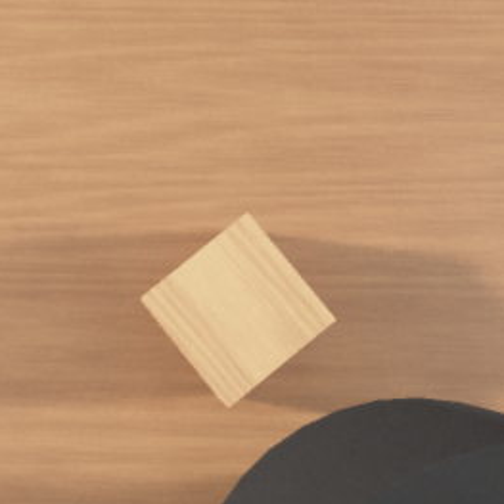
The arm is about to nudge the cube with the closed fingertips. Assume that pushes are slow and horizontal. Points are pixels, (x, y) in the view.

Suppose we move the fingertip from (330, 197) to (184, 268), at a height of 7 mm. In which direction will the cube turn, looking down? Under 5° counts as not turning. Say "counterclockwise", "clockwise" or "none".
counterclockwise
